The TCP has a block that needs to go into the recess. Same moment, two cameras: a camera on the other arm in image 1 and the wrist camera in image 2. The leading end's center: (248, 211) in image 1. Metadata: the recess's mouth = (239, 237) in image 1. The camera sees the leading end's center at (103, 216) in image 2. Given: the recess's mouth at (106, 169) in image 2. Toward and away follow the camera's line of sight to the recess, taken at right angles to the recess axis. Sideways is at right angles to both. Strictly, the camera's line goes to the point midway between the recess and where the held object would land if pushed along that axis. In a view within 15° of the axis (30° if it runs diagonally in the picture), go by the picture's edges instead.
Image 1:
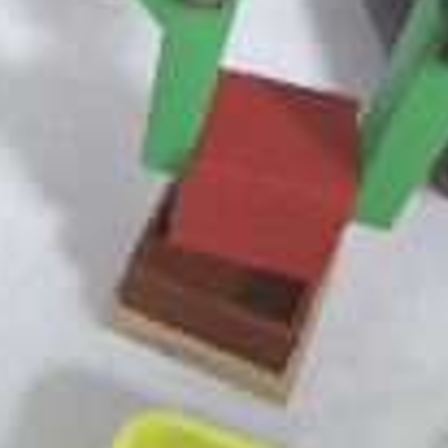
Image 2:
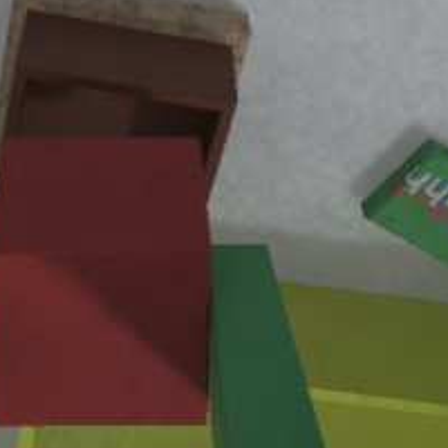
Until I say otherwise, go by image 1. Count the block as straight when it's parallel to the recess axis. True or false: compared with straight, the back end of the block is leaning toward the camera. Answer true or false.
false
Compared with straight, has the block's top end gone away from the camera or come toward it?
Away
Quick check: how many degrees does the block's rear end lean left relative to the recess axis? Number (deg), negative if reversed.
-1
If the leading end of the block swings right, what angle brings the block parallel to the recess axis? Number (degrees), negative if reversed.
1
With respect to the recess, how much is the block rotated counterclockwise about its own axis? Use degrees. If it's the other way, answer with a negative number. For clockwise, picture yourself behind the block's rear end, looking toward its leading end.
11
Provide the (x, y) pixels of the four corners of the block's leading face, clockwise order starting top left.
(186, 144), (324, 180), (318, 285), (166, 244)
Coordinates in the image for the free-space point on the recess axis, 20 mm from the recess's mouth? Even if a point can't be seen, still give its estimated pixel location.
(262, 170)
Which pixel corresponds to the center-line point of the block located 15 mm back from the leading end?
(271, 152)
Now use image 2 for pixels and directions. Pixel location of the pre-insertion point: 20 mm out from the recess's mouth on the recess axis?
(97, 286)
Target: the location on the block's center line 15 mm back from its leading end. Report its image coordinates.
(99, 303)
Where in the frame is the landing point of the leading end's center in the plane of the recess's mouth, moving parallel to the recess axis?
(106, 170)
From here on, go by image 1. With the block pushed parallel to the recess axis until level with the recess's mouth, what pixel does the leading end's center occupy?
(239, 238)
